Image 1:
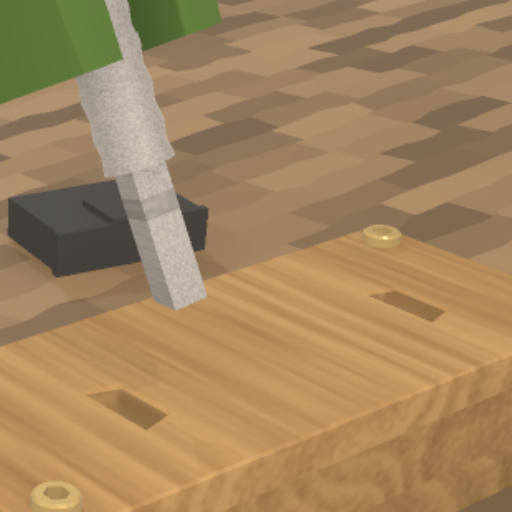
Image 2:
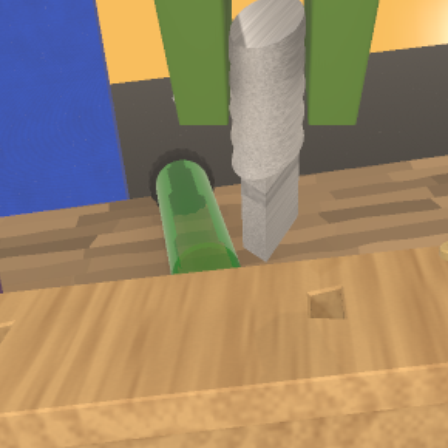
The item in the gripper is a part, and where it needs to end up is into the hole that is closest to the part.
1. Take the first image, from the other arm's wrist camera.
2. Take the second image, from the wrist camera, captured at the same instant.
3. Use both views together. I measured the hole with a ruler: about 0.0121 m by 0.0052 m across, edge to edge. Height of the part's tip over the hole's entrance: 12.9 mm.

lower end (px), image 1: [181, 300]
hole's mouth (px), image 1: [129, 403]
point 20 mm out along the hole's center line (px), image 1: [140, 263]
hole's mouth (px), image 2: [326, 302]
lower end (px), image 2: [269, 235]
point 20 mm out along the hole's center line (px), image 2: [313, 187]
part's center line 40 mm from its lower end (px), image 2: [267, 20]
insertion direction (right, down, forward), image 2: [0.09, 0.95, 0.29]
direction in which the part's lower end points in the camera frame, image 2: [-0.06, 0.75, 0.66]
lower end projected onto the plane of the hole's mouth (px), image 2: [278, 308]
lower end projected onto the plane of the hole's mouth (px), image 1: [173, 387]
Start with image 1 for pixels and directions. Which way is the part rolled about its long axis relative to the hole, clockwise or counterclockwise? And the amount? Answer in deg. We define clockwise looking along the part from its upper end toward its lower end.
clockwise, 26.9 deg
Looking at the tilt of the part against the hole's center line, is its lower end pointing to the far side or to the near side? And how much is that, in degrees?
near side, 13.9 deg
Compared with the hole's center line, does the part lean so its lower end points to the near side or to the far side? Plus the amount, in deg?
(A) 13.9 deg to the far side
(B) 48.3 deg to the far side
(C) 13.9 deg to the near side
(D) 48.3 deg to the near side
C
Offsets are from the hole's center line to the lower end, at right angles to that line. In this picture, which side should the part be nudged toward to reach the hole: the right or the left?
It should be nudged toward the left.
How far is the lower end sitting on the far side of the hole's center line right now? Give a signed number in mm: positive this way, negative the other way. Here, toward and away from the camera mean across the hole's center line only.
5.6
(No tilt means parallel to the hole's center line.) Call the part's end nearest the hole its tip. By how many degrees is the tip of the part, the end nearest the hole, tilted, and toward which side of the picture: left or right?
21.8° to the right
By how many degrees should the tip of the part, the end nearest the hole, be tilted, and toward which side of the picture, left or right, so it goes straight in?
21.8° to the left
